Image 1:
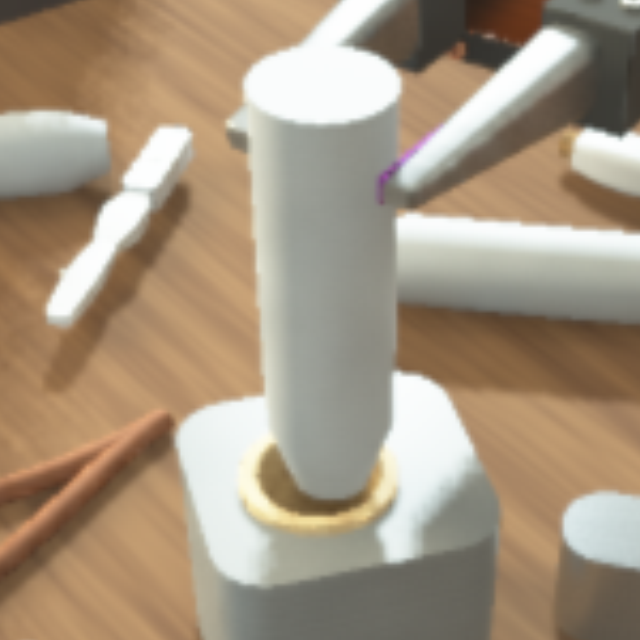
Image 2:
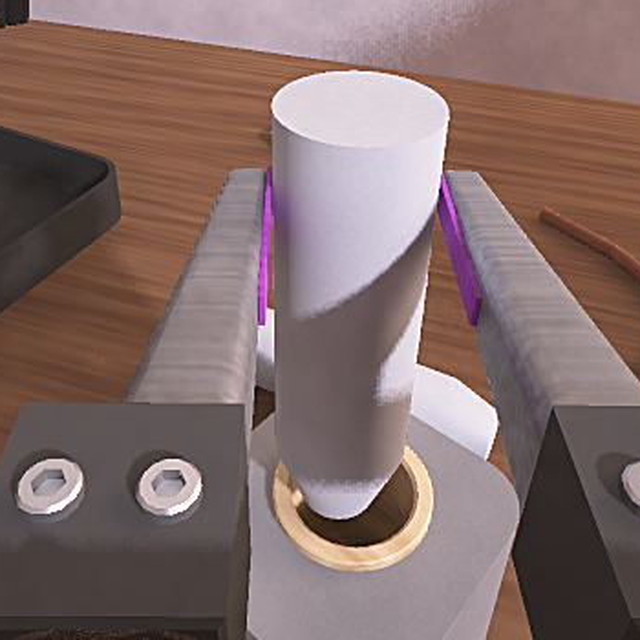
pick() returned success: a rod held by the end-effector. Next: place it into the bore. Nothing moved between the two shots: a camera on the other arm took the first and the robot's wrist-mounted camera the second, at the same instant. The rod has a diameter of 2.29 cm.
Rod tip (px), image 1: (332, 474)
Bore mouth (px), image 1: (318, 471)
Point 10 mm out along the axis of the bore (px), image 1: (317, 430)
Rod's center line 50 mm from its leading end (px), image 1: (326, 244)
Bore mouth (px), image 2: (352, 486)
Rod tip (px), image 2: (337, 485)
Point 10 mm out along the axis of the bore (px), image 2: (355, 451)
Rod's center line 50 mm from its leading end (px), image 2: (349, 275)
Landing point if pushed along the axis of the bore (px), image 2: (337, 487)
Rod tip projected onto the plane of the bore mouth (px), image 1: (332, 476)
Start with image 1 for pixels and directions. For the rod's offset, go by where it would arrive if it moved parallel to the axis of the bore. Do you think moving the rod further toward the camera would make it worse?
Yes
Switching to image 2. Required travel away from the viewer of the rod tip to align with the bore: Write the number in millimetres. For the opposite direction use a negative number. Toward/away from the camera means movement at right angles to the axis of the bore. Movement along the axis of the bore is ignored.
0.4
